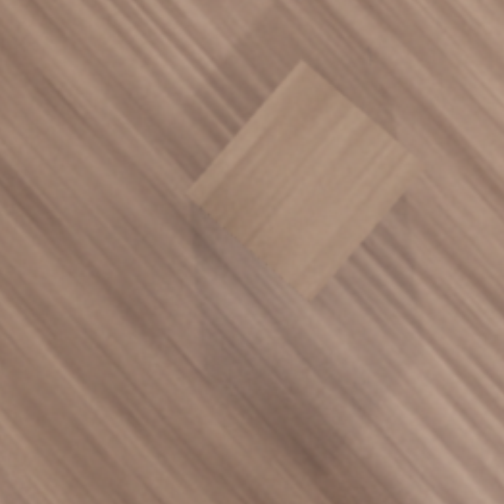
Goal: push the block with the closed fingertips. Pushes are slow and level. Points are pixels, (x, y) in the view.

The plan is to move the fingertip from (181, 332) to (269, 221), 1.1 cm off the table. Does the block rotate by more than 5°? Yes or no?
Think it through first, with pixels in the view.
In the view, it goes mostly up.
The center of mass is at (300, 182).
The push's line passes through the center of mass.
Pushing up, through the center of mass, slides it with almost no turn.
Answer: No
